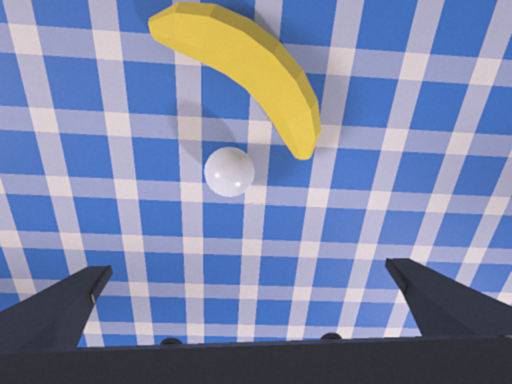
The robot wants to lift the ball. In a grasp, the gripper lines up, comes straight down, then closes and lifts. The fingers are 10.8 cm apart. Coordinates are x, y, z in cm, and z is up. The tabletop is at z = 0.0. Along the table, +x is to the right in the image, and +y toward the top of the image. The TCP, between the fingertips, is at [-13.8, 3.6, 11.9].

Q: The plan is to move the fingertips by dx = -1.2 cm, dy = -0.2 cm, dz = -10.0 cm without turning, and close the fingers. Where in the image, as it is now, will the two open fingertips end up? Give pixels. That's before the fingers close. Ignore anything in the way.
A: [153, 177] and [307, 174]

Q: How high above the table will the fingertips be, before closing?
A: 1.9 cm

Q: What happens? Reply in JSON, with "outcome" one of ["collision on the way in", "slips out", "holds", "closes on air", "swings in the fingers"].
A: {"outcome": "holds"}

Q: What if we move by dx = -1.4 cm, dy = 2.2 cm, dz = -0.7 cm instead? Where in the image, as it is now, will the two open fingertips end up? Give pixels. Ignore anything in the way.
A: [70, 213] and [351, 206]

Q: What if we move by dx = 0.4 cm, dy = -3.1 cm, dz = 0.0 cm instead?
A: [134, 325] and [380, 318]
